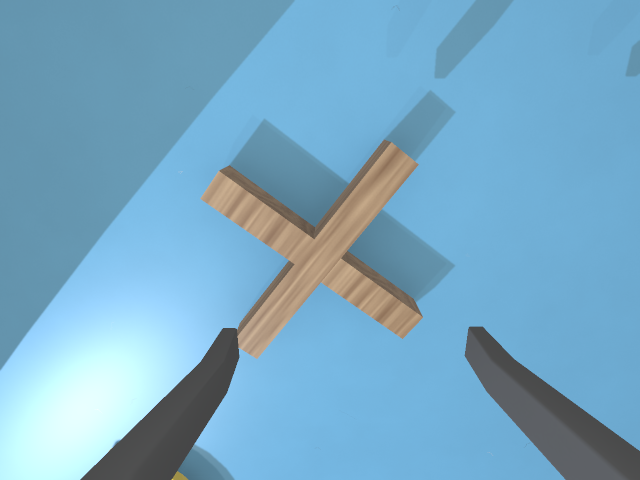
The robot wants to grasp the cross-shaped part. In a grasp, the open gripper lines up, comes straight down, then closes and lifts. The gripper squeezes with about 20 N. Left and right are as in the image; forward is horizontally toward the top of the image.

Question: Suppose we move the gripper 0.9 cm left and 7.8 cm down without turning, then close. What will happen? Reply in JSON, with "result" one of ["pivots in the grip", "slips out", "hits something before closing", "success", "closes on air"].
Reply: {"result": "success"}

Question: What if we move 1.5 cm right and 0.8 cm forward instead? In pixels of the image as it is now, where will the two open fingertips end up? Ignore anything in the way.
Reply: [281, 324] and [514, 322]

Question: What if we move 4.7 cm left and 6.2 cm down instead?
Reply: [171, 270] and [325, 269]

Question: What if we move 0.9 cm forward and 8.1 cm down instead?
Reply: [268, 242] and [412, 240]

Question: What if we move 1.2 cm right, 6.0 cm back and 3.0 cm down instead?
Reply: [285, 416] and [450, 415]

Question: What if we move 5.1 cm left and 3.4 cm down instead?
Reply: [134, 297] and [316, 296]

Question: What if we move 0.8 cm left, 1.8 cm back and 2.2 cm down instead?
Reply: [233, 350] and [420, 349]

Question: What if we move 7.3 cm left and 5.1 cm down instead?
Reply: [105, 280] and [270, 279]
